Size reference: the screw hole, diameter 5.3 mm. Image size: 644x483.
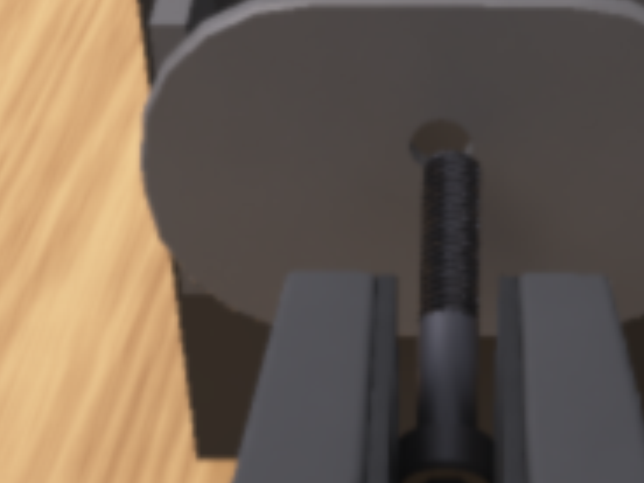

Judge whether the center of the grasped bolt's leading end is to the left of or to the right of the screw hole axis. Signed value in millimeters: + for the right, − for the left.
0.9
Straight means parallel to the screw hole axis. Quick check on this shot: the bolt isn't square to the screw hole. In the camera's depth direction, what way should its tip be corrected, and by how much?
Away from the camera, 18.9°
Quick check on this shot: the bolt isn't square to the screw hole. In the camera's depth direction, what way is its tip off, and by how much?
Toward the camera, 18.9°
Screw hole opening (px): (441, 146)
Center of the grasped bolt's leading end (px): (452, 167)
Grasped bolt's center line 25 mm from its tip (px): (446, 429)
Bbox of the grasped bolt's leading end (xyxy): [423, 149, 480, 183]
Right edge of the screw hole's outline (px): (472, 146)
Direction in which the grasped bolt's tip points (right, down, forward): [0.02, -0.88, 0.47]
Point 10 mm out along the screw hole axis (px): (440, 216)
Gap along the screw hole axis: 2.4 mm
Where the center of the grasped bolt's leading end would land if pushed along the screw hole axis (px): (452, 151)
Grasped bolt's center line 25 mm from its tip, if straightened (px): (450, 362)
